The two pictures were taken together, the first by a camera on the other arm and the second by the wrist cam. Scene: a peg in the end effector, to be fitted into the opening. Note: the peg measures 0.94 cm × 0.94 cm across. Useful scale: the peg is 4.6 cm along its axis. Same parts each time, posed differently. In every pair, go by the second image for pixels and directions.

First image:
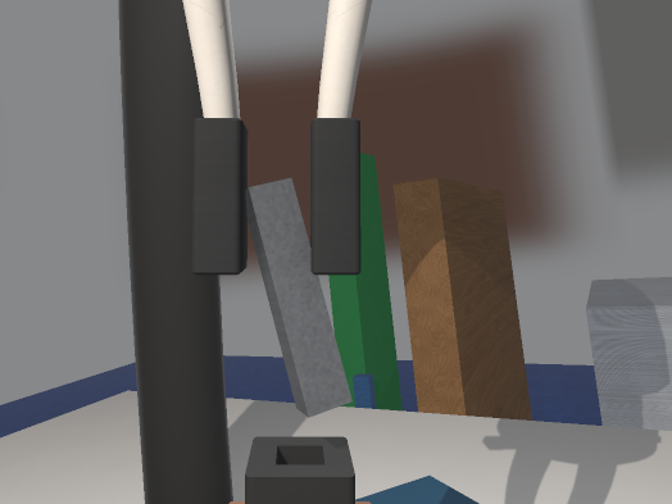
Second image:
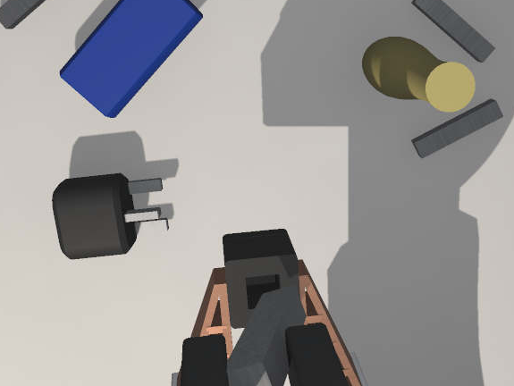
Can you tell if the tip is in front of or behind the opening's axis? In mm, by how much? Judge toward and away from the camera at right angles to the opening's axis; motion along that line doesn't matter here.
1 mm behind
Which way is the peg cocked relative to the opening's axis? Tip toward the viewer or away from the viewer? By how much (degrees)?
4 degrees away
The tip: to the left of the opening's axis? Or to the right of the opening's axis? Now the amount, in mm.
5 mm right
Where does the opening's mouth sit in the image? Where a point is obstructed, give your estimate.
(263, 291)
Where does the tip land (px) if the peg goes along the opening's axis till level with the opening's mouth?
(280, 291)
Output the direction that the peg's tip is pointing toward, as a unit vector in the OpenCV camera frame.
[0.16, -0.23, 0.96]

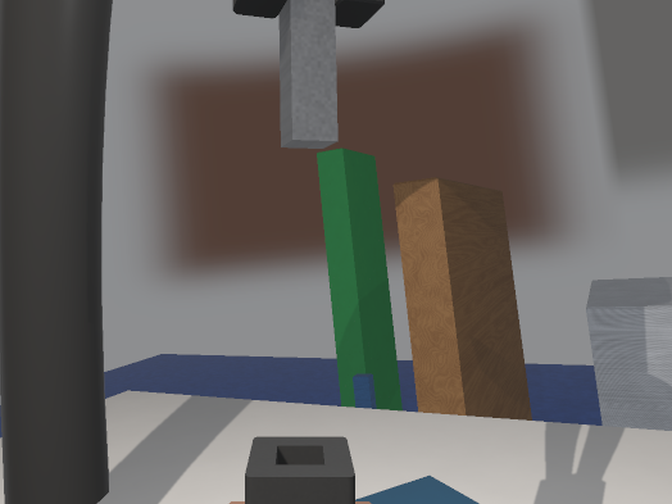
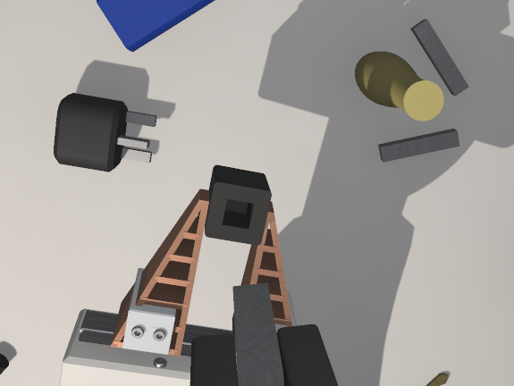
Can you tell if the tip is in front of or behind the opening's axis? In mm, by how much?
5 mm behind
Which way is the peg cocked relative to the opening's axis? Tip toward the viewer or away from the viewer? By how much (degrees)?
0 degrees
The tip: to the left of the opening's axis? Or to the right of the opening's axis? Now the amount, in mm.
0 mm
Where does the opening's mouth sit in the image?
(238, 214)
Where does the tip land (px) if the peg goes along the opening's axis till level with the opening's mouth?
(240, 227)
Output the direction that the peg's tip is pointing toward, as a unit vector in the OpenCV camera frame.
[-0.09, -0.28, 0.96]

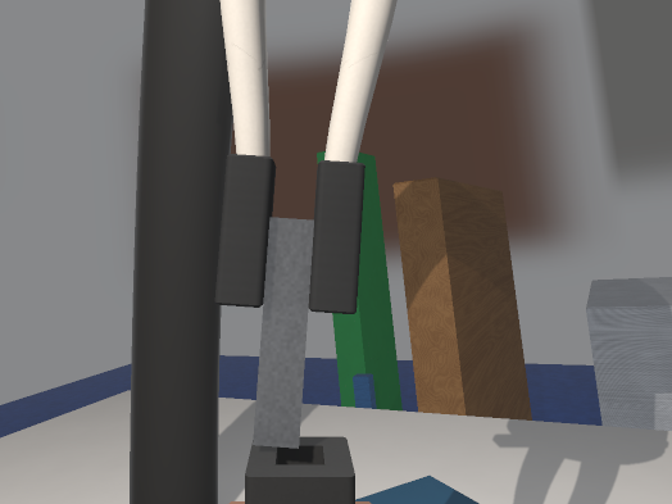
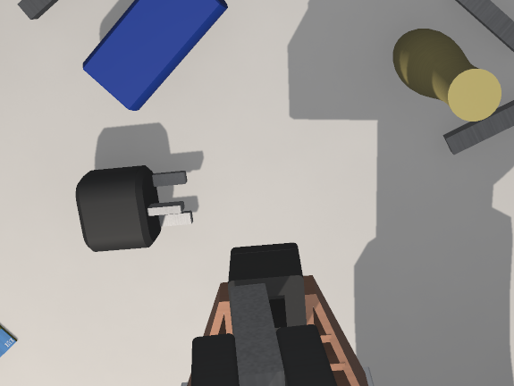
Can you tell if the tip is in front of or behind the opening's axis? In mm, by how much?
4 mm in front
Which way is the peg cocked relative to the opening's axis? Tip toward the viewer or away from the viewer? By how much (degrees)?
0 degrees
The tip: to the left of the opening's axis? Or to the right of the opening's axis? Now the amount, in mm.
5 mm left
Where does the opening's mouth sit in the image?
(268, 312)
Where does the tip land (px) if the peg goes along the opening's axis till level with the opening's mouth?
(248, 298)
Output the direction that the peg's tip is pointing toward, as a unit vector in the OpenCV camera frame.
[-0.11, -0.28, 0.95]

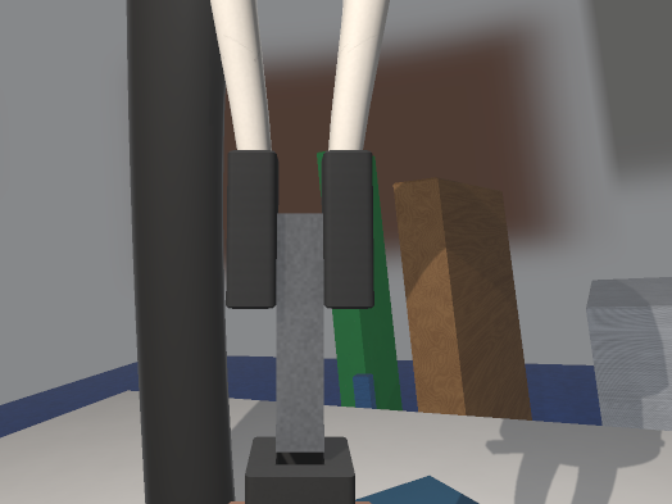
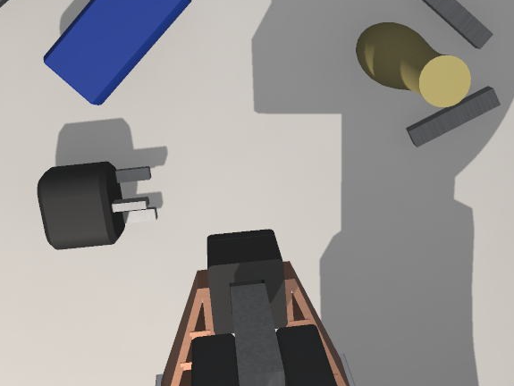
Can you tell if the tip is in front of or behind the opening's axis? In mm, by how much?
0 mm
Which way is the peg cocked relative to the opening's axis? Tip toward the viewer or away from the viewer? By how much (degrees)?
0 degrees
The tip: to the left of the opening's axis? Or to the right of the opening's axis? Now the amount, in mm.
0 mm
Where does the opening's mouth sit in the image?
(248, 297)
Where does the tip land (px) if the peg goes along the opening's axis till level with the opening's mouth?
(248, 297)
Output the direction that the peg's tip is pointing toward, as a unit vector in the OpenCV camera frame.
[-0.11, -0.28, 0.95]

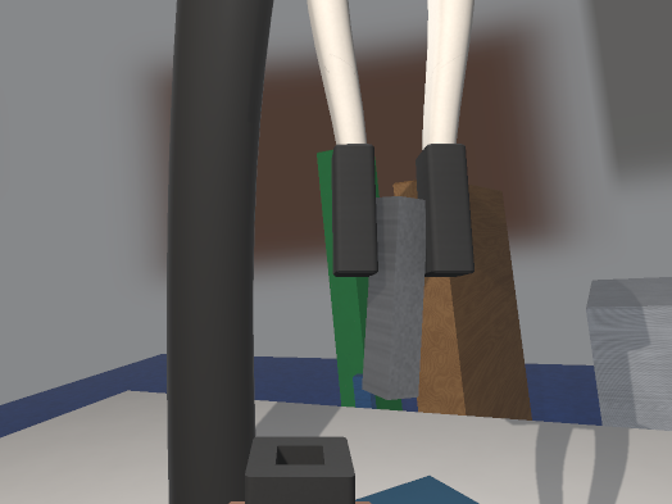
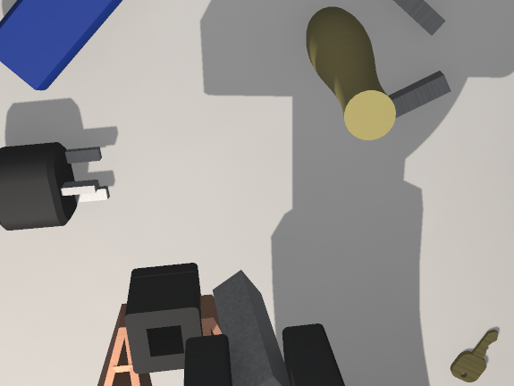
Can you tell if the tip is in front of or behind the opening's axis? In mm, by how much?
20 mm in front
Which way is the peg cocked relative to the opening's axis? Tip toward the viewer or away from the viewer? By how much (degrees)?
1 degree away
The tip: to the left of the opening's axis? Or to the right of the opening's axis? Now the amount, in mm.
20 mm right
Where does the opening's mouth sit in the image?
(165, 341)
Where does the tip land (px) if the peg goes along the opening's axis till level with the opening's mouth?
(235, 278)
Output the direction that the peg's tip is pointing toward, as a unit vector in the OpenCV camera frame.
[-0.19, -0.38, 0.90]

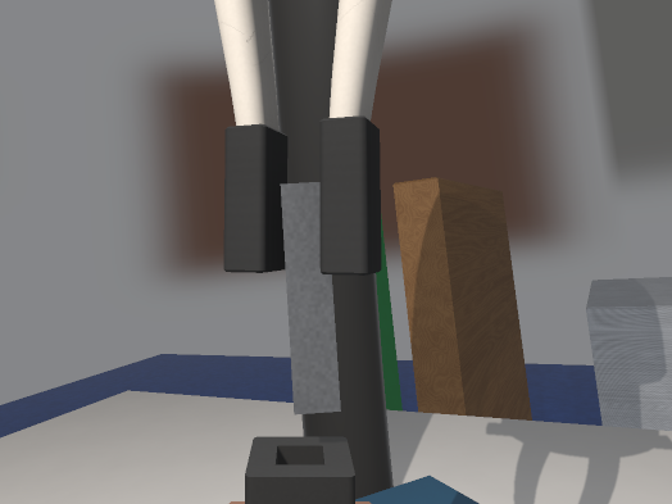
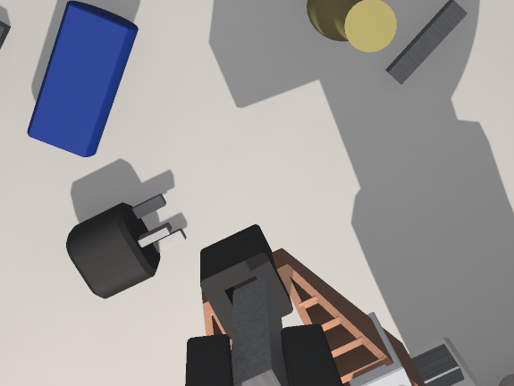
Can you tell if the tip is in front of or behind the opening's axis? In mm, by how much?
3 mm in front
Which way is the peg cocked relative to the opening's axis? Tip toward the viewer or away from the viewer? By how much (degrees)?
1 degree toward
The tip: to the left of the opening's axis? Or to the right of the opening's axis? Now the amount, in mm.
3 mm right
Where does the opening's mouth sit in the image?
(247, 297)
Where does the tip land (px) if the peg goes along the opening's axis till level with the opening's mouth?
(254, 284)
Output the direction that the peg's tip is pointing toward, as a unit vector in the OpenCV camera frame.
[-0.05, -0.31, 0.95]
